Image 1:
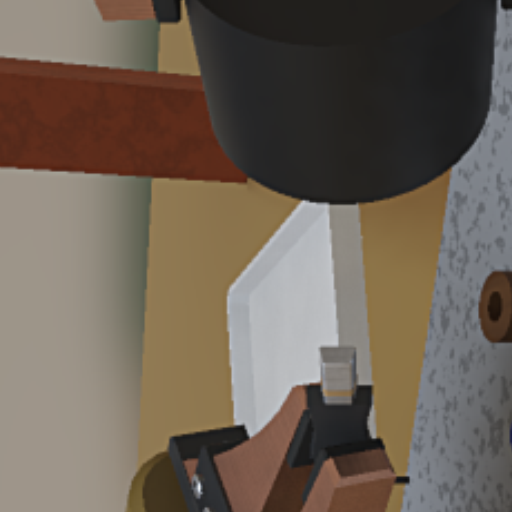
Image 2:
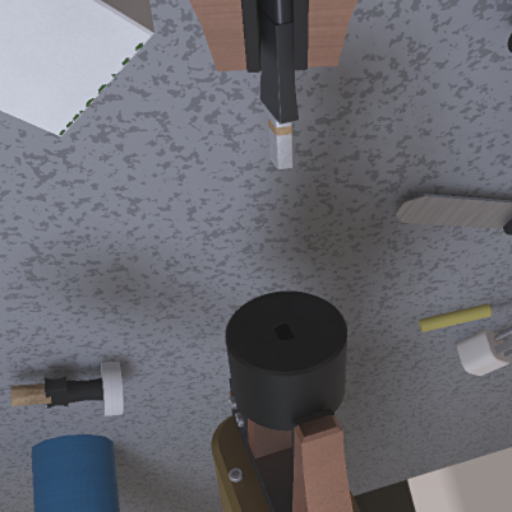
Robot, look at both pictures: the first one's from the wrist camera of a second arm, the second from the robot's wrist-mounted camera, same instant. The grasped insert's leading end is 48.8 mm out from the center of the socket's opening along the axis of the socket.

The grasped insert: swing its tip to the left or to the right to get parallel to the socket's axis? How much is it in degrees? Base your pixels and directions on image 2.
0°
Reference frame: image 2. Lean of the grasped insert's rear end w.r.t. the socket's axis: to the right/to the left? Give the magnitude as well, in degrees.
0°
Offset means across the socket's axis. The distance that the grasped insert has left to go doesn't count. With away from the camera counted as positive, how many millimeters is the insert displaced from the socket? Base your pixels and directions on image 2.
-3.7 mm
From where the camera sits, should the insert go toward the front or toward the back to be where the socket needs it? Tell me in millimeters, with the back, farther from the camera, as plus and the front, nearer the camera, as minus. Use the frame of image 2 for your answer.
+3.7 mm
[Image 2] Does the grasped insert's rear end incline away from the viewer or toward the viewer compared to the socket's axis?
toward
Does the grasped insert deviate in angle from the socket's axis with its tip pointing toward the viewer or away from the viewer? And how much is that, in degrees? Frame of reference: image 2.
2° away
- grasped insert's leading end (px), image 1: (337, 354)
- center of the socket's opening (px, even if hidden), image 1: (343, 104)
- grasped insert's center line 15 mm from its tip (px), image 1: (339, 408)
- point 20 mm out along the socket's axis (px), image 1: (353, 224)
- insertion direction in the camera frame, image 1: [-0.07, -0.43, -0.90]
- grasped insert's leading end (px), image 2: (281, 162)
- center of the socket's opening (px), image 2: (283, 331)
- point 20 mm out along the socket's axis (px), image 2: (280, 268)
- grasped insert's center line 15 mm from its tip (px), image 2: (278, 88)
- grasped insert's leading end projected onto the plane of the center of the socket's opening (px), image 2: (289, 341)
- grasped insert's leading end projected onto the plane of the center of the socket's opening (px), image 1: (307, 105)
